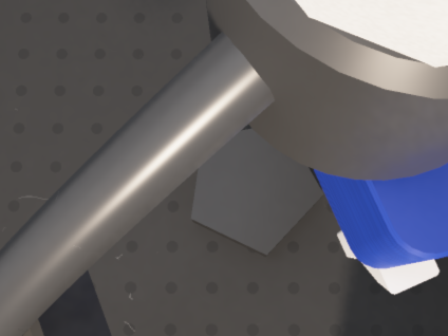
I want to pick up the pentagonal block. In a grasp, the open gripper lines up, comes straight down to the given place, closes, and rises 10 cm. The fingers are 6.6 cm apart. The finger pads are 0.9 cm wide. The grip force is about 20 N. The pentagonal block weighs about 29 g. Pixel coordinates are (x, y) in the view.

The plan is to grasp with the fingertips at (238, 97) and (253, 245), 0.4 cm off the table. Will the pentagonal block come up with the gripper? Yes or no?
No
